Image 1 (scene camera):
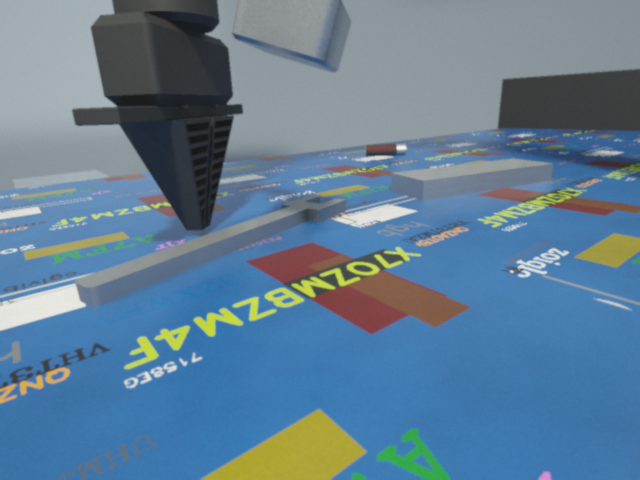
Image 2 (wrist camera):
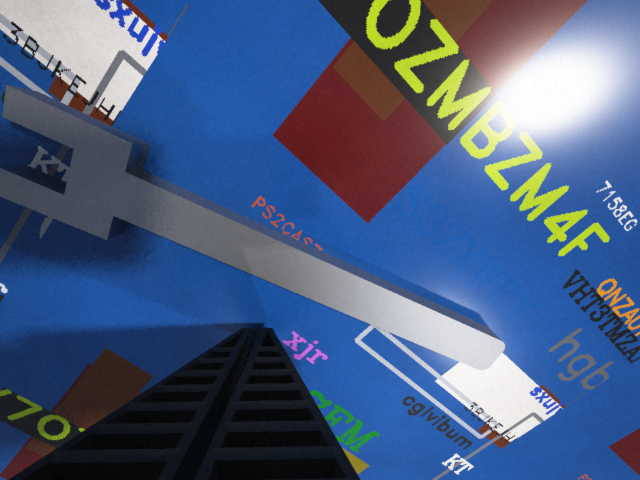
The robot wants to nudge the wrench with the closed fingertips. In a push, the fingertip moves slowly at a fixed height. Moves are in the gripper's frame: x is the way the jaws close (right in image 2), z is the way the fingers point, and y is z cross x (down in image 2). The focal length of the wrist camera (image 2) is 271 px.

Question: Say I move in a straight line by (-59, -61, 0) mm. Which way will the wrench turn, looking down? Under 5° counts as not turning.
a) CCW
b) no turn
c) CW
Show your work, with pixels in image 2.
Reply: The push goes from (257, 339) to (19, 150).
In image 2, it goes mostly left.
The center of mass is at (263, 251).
The push's line passes below the center of mass.
Pushing left, below the center of mass, turns it clockwise.
Answer: c

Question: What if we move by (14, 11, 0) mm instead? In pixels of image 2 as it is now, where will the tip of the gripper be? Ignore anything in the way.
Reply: (299, 365)

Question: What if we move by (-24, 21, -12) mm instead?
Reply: (181, 420)
